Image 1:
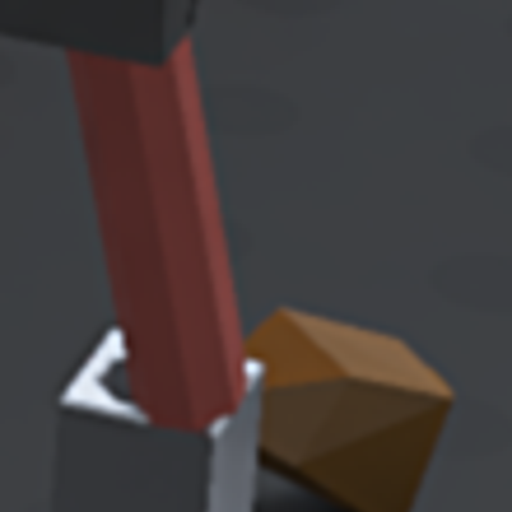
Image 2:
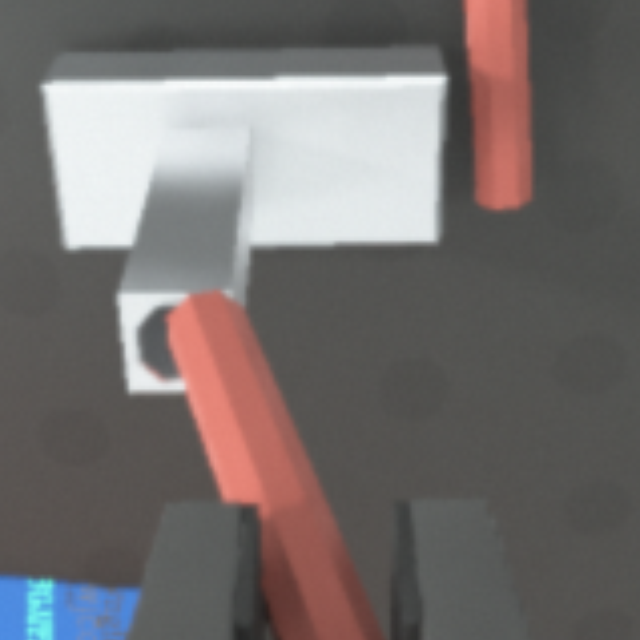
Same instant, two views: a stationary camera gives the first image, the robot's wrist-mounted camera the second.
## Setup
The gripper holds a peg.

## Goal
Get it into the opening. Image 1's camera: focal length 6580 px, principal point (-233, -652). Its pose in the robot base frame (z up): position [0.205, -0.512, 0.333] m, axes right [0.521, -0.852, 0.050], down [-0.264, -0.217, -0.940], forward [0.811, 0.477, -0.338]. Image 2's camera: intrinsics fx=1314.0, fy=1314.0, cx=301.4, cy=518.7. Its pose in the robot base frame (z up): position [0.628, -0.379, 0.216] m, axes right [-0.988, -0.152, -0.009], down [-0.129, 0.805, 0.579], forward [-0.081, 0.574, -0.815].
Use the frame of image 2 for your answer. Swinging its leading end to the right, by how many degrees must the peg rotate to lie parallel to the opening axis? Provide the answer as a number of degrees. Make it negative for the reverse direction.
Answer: 17
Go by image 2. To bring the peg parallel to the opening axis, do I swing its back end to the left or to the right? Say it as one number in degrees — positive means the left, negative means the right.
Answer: 17
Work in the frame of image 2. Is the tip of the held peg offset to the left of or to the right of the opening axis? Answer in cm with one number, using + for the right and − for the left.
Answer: 0.28
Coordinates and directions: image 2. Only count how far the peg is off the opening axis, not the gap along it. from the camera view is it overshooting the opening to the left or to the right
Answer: to the right
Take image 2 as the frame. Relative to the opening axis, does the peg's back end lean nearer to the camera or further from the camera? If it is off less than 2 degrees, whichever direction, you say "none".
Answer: further
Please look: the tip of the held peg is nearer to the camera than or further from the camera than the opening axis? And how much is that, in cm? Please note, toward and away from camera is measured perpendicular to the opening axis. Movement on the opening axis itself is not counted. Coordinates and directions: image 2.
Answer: 0.42 cm nearer
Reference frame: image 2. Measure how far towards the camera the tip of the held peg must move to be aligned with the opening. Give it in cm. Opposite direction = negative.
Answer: -0.42
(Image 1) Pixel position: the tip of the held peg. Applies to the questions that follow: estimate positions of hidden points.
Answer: (190, 391)
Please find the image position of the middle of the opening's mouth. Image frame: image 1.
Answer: (162, 380)
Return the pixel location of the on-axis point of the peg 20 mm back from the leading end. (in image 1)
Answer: (155, 199)
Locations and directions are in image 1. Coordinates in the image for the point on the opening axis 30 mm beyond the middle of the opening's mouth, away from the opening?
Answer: (188, 45)
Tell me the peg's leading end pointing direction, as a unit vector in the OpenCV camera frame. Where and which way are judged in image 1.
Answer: [0.17, 0.84, 0.52]
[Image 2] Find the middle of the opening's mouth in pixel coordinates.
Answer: (178, 345)
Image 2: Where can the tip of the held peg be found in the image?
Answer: (205, 324)
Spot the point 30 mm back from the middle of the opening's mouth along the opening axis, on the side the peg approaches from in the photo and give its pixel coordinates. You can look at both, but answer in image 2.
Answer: (153, 485)
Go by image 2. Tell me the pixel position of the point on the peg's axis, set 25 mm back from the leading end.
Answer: (257, 457)
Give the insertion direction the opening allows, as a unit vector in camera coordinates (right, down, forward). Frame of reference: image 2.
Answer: [0.01, -0.58, 0.82]
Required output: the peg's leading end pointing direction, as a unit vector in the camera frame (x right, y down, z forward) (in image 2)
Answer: [-0.26, -0.65, 0.71]
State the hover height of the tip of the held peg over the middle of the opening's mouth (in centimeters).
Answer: 0.16
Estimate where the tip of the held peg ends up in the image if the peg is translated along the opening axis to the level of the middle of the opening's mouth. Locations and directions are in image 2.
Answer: (206, 318)
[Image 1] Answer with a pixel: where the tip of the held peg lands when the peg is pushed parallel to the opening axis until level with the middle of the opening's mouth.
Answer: (189, 409)
